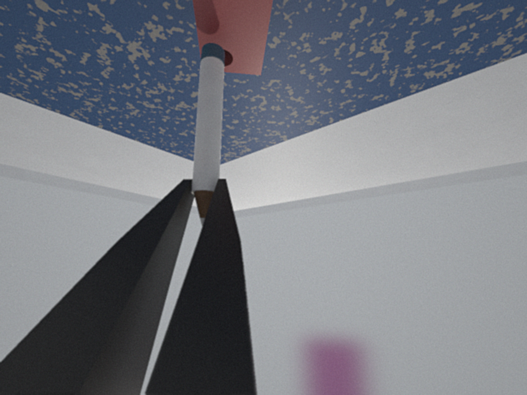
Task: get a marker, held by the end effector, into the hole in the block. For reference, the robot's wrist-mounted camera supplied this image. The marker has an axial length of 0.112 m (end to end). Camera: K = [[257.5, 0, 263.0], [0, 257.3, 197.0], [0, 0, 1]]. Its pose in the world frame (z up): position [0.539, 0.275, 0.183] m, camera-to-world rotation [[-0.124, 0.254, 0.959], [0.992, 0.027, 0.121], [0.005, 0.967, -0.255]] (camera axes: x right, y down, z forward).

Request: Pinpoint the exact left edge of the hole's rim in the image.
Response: [210, 56]

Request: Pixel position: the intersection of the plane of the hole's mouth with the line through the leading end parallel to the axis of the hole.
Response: [213, 41]

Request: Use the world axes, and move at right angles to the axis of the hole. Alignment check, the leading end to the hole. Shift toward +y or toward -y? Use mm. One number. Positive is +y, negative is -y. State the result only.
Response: 4.6

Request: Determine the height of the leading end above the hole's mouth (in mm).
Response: 7.2 mm

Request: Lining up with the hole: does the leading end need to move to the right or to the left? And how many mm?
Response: Right, 5.7 mm

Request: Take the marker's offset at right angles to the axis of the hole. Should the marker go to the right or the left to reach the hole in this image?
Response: The right

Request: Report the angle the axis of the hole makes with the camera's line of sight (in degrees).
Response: 47°

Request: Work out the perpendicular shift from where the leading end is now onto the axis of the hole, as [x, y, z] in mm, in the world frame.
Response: [13.0, 4.6, 0.0]

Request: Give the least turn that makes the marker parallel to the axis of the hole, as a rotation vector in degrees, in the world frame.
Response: [0, 0, 0]

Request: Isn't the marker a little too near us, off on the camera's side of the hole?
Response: Yes

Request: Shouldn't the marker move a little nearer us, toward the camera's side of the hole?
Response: No

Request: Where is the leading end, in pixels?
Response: [213, 51]

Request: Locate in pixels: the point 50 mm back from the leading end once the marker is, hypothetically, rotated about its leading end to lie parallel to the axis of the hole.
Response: [209, 121]

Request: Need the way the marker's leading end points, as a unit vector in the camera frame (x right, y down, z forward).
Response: [0.00, -0.97, 0.26]

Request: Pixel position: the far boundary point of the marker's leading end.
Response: [213, 58]

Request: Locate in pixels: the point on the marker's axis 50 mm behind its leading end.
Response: [209, 121]

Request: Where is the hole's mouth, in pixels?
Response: [221, 58]

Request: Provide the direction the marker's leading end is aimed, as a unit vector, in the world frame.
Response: [0.00, 0.00, -1.00]
